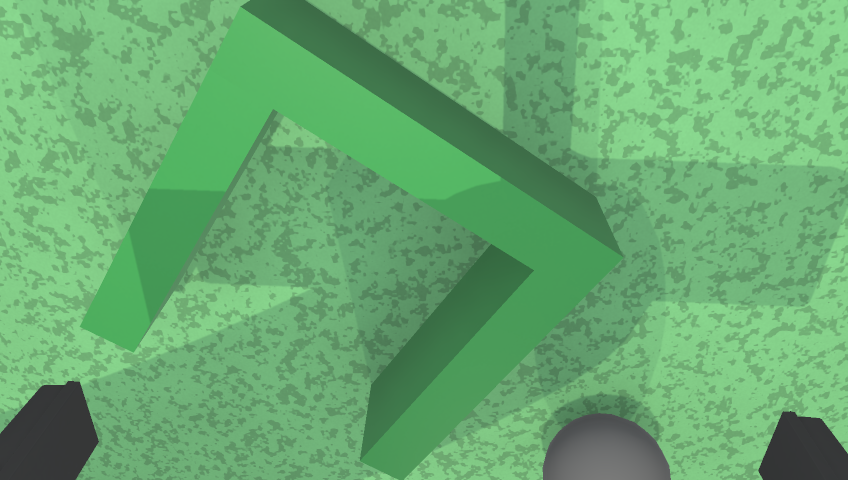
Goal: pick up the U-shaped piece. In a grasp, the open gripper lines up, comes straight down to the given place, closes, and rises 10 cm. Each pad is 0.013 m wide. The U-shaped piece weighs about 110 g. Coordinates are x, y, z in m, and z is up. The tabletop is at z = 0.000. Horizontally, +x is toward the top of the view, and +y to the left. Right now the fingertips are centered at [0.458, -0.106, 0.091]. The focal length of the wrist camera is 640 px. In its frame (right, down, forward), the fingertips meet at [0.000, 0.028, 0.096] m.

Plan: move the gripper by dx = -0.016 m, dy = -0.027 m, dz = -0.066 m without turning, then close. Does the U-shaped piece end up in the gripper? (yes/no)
yes
